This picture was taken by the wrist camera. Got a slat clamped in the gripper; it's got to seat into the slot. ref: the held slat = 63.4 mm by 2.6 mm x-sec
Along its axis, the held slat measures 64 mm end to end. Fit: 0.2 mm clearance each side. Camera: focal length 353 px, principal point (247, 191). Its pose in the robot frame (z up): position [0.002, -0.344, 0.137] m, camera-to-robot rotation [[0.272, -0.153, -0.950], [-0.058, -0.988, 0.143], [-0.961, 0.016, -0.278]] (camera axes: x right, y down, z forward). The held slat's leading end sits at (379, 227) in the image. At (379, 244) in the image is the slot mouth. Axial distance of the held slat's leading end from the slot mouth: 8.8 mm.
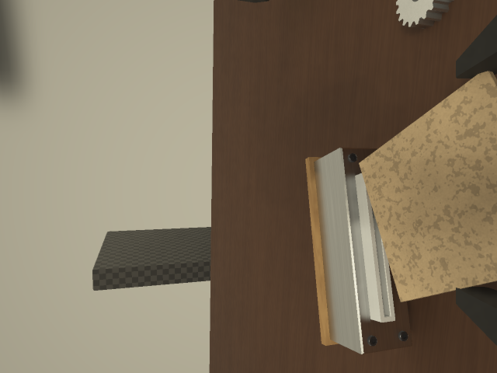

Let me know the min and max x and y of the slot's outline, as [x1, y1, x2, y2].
[368, 176, 390, 316]
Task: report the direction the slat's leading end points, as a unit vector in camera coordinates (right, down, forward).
[-0.39, 0.42, 0.82]
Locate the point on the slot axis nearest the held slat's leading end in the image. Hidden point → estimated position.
(391, 243)
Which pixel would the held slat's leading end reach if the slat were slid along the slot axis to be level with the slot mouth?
(367, 228)
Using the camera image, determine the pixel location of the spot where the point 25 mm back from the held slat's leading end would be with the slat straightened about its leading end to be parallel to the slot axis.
(422, 222)
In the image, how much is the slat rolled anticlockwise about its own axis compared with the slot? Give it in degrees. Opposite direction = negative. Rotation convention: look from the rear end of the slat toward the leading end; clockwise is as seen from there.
-1
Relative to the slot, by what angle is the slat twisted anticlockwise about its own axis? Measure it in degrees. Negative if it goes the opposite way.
-1
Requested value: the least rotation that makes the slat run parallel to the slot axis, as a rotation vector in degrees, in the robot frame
[0, -9, -16]
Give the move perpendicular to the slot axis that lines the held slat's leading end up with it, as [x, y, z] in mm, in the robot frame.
[0.1, -7.6, -5.1]
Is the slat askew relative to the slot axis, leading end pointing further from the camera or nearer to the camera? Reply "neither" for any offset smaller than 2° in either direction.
Nearer
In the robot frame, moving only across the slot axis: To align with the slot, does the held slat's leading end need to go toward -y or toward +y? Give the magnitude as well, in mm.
7.6 mm -y
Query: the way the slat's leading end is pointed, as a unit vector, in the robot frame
[-0.95, -0.28, 0.16]
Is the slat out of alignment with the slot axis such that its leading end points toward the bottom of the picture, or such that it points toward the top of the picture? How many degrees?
15° down
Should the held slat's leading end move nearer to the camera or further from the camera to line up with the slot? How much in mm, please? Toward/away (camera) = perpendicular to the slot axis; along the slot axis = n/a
5.0 mm further
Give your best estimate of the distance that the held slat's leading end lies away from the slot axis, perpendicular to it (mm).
9.2
